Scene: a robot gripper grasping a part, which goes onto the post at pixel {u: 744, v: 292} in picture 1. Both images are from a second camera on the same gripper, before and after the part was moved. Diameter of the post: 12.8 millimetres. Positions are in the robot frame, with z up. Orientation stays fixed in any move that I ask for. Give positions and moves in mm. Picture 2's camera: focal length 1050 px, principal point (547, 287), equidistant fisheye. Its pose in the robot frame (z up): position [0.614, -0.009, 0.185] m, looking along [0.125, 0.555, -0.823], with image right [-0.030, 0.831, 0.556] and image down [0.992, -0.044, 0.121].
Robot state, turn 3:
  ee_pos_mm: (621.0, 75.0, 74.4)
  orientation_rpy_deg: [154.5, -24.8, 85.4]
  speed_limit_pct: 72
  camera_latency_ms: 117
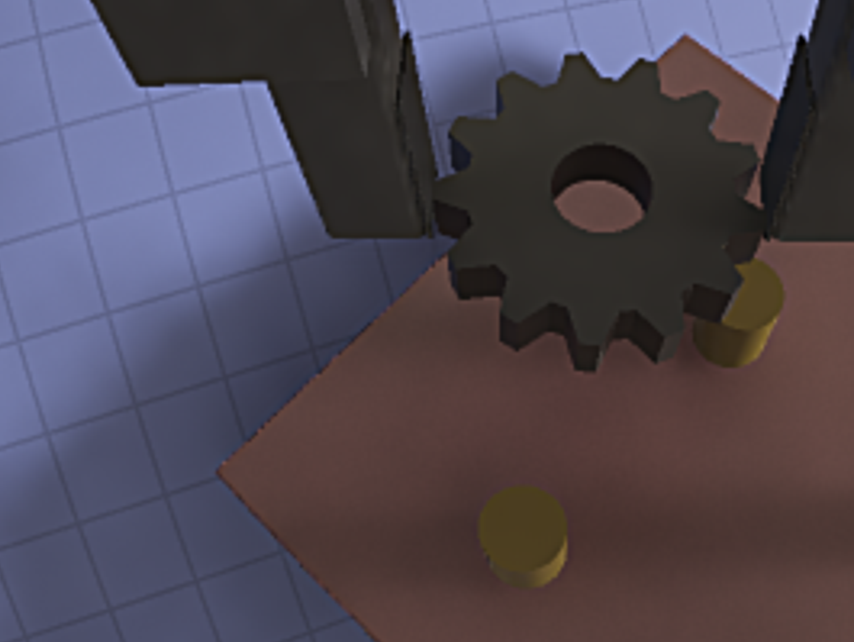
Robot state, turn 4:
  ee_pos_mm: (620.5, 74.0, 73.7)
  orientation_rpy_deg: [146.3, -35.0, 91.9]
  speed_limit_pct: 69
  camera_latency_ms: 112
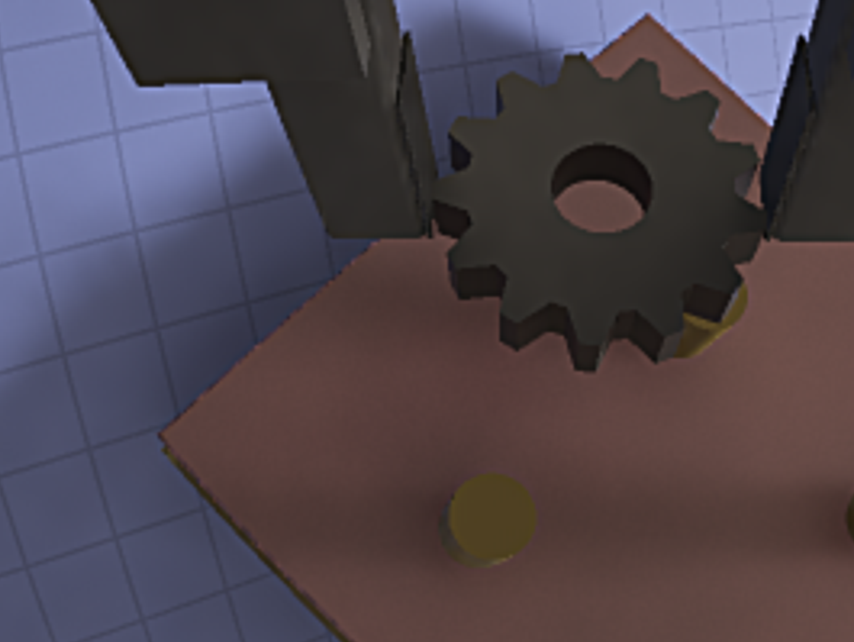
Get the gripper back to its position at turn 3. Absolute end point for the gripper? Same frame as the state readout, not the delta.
(621.0, 75.0, 74.4)

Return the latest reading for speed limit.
69%
